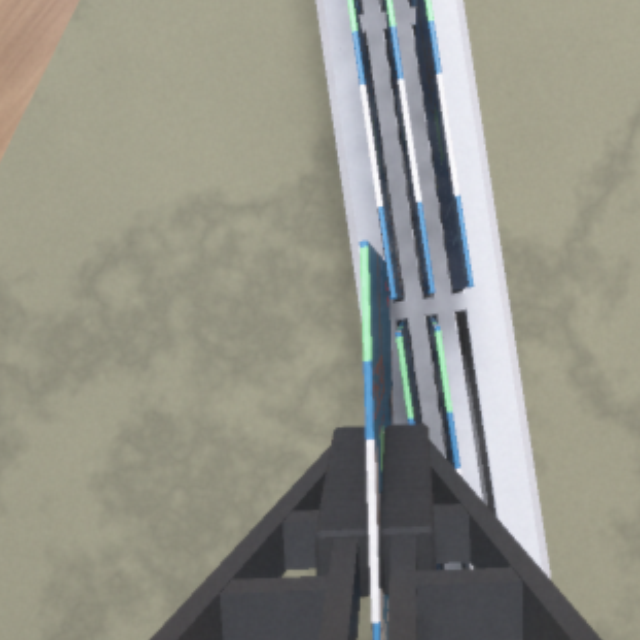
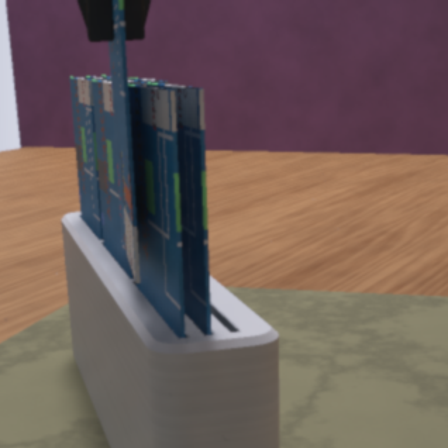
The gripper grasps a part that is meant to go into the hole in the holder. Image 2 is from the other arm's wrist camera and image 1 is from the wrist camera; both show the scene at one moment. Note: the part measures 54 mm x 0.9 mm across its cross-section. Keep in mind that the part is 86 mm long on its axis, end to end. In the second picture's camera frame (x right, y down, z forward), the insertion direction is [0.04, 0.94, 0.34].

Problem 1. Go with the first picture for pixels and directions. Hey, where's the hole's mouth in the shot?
(481,449)
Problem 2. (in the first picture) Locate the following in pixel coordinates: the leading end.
(391,407)
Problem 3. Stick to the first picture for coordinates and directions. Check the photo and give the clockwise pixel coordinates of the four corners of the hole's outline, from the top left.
(455,312), (466,311), (507,589), (496,590)
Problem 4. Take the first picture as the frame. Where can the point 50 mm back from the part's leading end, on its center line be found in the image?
(382,446)
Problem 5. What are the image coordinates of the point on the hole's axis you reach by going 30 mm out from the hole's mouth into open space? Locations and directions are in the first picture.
(492,476)
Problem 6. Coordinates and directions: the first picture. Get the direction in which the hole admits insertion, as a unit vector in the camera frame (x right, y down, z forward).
[-0.02, 0.07, 1.00]
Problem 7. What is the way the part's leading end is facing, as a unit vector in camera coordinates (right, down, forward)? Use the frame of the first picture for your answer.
[-0.02, 0.07, 1.00]
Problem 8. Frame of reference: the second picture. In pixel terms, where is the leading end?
(129,259)
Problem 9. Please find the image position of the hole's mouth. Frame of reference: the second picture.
(204,301)
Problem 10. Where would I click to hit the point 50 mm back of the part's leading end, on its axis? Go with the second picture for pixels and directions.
(116,49)
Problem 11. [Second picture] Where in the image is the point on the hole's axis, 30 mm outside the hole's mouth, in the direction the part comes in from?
(200,179)
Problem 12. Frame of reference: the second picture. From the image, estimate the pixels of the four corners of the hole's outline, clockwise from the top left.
(175,277), (183,276), (240,331), (231,332)
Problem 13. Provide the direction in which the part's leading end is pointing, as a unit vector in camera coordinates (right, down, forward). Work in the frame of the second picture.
[0.04, 0.94, 0.34]
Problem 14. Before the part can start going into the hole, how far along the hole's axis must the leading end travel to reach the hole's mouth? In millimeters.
9.8 mm
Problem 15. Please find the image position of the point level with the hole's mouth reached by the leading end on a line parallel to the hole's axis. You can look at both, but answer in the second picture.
(132,296)
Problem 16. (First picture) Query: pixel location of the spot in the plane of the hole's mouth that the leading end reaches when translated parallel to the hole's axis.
(392,402)
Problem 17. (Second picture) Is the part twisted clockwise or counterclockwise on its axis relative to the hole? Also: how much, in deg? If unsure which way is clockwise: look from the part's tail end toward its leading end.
clockwise, 6.3°
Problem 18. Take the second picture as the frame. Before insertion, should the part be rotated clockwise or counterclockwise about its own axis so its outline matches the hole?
counterclockwise
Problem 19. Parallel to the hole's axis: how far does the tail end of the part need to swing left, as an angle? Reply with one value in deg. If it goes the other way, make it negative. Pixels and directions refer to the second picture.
0.0
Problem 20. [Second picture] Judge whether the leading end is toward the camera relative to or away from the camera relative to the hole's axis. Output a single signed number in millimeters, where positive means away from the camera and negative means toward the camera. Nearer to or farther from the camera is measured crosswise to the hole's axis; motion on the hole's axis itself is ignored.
8.3
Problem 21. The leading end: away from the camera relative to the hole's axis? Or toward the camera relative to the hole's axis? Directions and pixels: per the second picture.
away
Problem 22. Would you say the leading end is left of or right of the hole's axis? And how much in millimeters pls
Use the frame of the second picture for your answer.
left, 18.2 mm
